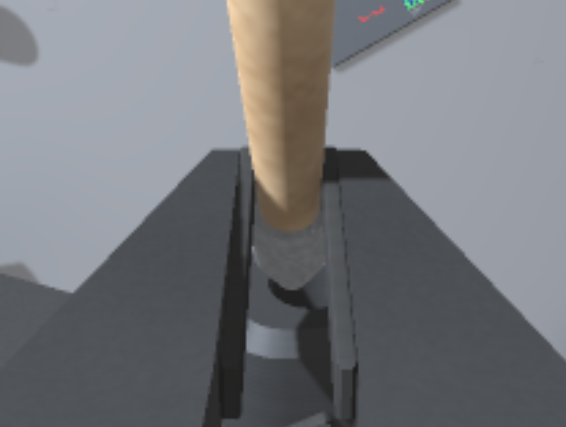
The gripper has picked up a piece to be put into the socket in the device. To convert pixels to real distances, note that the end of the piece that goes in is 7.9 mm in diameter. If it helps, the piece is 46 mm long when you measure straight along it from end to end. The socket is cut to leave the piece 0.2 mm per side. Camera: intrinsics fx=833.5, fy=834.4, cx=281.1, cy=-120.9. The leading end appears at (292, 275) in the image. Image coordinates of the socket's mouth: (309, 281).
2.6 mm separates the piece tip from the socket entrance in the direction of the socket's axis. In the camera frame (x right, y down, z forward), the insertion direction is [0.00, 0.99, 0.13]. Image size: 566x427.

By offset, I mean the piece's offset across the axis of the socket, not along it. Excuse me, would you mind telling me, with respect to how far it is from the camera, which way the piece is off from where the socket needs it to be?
Too near the camera

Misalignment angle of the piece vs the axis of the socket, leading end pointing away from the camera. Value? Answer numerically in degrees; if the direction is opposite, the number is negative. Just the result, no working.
+22

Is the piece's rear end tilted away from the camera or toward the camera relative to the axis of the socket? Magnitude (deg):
toward, 22°

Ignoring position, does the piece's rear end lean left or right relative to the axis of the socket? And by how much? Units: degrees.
left, 1°
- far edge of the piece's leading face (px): (292, 261)
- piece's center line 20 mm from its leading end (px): (286, 138)
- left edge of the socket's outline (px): (271, 281)
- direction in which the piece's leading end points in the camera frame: [0.03, 0.87, 0.49]
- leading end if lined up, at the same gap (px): (309, 259)
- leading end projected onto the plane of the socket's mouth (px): (292, 297)
